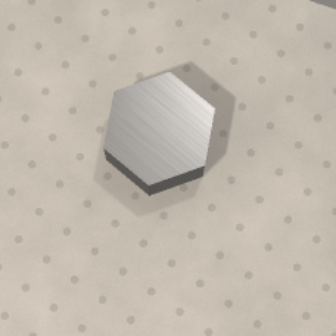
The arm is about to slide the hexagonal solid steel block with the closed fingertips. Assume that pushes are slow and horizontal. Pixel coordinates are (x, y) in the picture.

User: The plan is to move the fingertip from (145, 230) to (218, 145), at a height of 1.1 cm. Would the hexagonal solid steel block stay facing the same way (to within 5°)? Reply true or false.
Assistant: false
